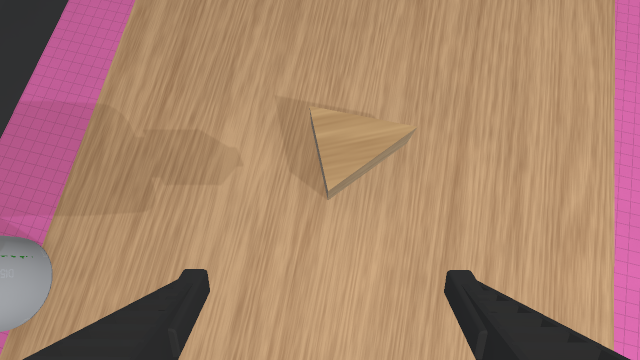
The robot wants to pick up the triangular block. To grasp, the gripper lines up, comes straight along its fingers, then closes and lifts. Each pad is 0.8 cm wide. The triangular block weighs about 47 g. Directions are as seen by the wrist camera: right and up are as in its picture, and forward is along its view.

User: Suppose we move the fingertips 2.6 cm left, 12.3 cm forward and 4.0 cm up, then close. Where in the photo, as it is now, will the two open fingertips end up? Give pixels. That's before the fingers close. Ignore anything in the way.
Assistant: (227, 176) and (348, 176)

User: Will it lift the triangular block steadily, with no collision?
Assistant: No.

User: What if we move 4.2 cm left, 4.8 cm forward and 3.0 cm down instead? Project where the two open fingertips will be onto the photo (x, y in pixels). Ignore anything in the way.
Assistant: (156, 312) and (328, 313)

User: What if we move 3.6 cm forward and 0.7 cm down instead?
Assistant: (233, 274) and (417, 274)

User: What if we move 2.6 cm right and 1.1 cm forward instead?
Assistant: (281, 273) and (499, 273)

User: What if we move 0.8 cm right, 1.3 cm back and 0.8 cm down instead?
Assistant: (221, 316) and (482, 317)
